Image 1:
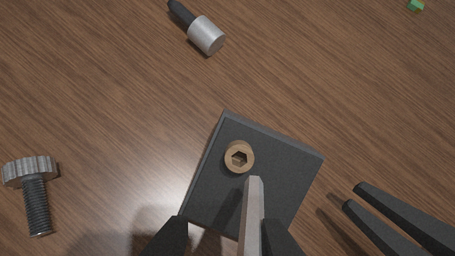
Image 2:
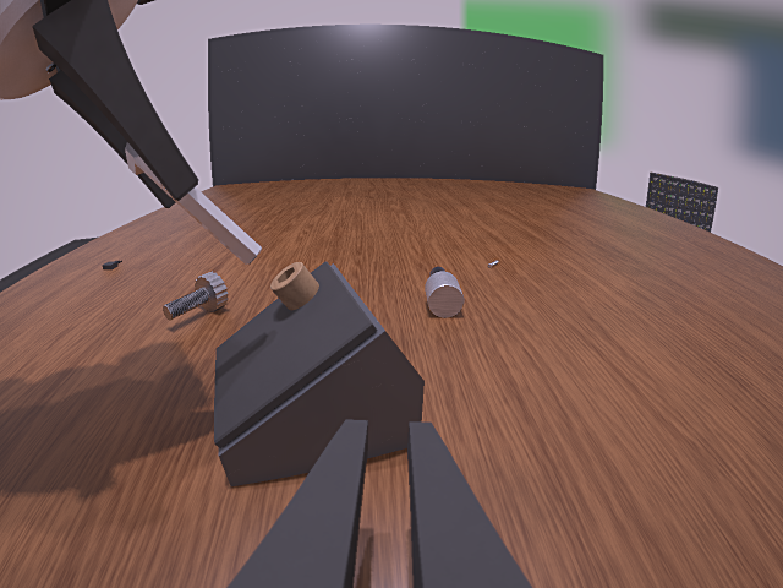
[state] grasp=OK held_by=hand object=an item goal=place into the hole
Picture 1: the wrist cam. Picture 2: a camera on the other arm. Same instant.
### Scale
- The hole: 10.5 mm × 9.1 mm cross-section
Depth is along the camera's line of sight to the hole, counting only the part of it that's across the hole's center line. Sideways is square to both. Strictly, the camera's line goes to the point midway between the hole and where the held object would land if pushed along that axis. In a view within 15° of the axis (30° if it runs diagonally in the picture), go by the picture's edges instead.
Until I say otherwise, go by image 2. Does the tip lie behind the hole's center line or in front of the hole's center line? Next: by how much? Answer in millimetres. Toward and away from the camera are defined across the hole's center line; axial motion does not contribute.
8.8 mm in front
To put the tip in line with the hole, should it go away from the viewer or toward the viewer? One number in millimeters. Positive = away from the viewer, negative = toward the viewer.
8.8
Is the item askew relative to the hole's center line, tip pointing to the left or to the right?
Right
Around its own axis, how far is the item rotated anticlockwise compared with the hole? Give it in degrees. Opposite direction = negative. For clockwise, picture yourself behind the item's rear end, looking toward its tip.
22.0
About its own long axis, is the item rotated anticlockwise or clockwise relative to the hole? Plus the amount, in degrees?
22.0° anticlockwise
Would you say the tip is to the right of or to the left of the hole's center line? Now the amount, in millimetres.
5.1 mm left
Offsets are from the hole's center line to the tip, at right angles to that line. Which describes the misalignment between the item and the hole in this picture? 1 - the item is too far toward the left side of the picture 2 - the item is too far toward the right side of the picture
1
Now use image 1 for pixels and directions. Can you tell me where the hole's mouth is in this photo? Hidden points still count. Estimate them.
[239, 159]
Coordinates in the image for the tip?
[254, 182]
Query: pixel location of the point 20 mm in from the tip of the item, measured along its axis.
[253, 203]
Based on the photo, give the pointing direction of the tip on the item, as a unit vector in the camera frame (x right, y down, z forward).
[0.12, -0.29, 0.95]
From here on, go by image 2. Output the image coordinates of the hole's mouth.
[285, 275]
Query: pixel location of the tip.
[254, 256]
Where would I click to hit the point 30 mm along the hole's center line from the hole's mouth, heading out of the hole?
[242, 222]
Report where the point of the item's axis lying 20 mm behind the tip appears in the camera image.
[217, 223]
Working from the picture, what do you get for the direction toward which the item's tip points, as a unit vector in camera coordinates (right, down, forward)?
[0.63, 0.61, 0.48]
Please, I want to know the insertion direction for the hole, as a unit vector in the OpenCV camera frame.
[0.49, 0.70, 0.52]
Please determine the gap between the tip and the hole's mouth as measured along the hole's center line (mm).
17.6
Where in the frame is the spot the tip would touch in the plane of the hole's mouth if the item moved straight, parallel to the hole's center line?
[281, 288]
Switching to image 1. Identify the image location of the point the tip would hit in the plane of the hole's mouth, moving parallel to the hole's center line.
[251, 171]
